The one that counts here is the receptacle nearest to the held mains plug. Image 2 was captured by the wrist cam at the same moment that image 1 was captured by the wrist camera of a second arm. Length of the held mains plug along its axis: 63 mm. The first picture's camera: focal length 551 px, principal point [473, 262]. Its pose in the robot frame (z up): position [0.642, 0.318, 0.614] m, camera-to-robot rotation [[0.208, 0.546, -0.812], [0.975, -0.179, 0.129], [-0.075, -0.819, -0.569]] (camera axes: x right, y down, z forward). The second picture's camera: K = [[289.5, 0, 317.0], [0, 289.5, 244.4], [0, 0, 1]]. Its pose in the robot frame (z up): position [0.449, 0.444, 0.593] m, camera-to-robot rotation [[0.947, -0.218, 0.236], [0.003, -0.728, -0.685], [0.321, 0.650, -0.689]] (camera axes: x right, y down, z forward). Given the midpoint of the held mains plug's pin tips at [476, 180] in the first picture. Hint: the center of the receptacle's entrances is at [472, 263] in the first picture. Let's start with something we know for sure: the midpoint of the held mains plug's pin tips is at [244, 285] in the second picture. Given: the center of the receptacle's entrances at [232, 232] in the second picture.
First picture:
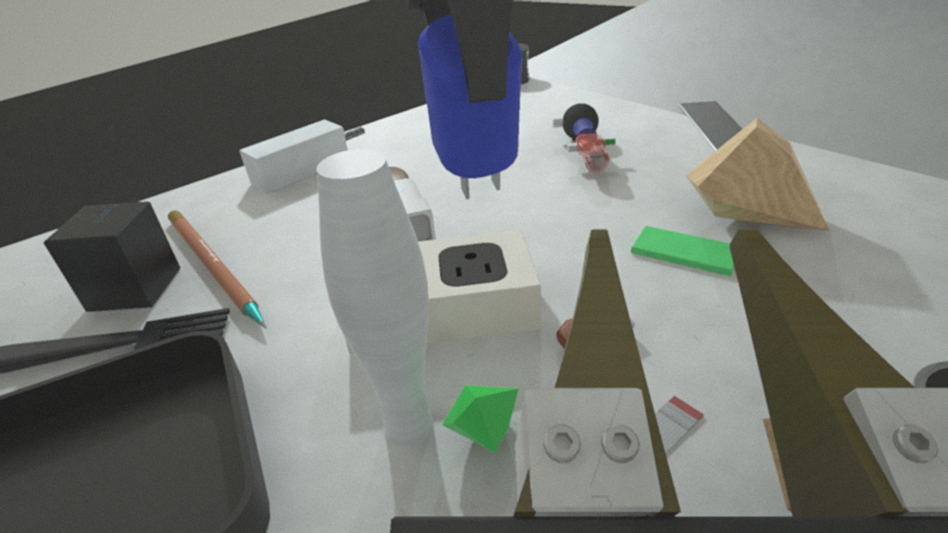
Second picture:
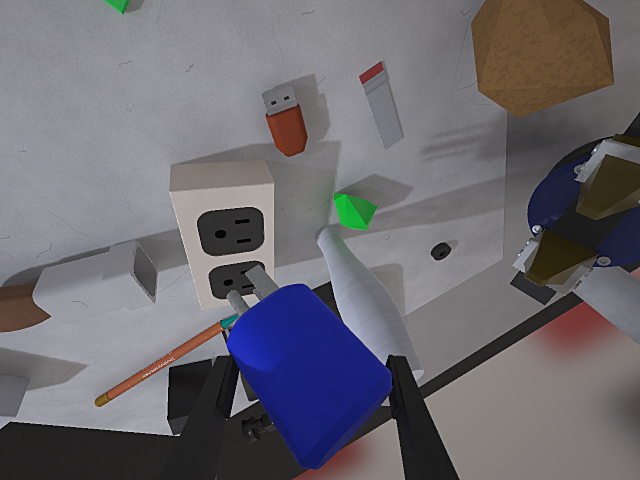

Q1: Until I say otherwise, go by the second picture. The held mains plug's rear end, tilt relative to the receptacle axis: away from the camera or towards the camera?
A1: away
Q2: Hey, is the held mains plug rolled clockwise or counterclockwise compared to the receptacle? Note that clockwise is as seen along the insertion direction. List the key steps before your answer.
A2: Across its leading end, its midline runs from [226, 297] to [261, 274]
Matched to the receptacle, that would run from [225, 294] to [262, 276]
So it's rolled about 12° counterclockwise
=> counterclockwise
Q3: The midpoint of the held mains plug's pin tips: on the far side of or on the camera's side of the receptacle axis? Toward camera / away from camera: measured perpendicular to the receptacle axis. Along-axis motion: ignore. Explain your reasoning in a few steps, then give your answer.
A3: The second picture: leading end at [244, 285], receptacle at [232, 232]
The first picture: leading end at [476, 180], receptacle at [472, 263]
Let g be the gap along the axis, d the offset away from the second picture's camera, and s the offset to the right in the second picture
s ≈ 0.6 mm
In the second picture it looks 21.4 mm out along the axis: 0.63 g + 0.78 d = 21.4
In the first picture it looks 32.8 mm out along the axis: 0.82 g - 0.06 d - 0.57 s = 32.8
Solving: g = 40.1 mm, d = -4.9 mm
=> camera's side
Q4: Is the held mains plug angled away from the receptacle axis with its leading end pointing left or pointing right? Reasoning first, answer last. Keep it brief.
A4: Leading end at [244, 285]
50 mm back along its center line: [325, 388]
If it were straight, that would be at [270, 418]
The difference has a component of 61.3 px right
At about 3.46 px/mm, that's 61.3 / 3.46 = 17.7 mm
Its rear end leans asin(17.7 / 50) = 21° that way, so its leading end points left
=> left
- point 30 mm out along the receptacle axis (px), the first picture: [466, 203]
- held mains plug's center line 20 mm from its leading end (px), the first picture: [474, 143]
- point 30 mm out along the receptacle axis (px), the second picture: [241, 275]
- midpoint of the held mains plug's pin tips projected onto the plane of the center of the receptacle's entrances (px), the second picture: [232, 225]
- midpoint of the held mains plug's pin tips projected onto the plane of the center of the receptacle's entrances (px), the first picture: [482, 262]
